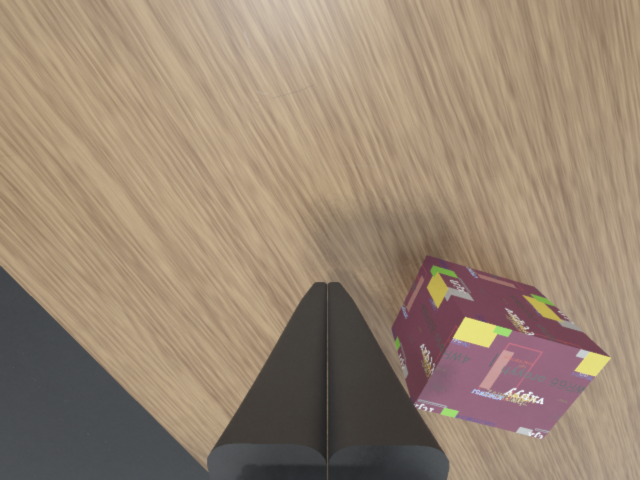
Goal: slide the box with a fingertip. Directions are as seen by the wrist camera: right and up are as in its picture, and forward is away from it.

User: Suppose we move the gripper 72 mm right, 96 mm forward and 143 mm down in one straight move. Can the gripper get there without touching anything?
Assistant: Yes
